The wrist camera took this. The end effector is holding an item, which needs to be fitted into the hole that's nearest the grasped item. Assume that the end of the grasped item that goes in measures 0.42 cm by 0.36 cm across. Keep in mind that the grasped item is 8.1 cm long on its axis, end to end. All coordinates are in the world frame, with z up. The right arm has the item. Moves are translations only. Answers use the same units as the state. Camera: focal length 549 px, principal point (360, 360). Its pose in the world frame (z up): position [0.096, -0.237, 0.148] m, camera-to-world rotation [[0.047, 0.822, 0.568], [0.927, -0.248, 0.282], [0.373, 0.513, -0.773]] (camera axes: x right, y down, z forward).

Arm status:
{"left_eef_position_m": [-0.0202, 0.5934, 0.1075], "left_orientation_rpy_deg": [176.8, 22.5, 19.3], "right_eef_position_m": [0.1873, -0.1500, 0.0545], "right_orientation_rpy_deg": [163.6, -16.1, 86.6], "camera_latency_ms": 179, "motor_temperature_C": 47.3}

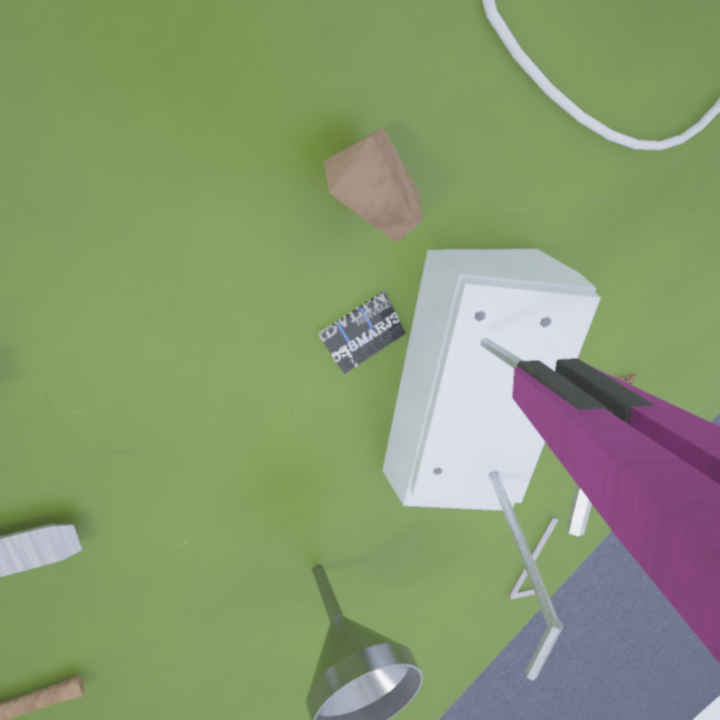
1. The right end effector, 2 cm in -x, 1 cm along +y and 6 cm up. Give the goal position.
[0.1673, -0.1400, 0.1145]
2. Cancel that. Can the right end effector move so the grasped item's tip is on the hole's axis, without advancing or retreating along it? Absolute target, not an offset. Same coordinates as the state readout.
[0.1824, -0.1491, 0.0545]
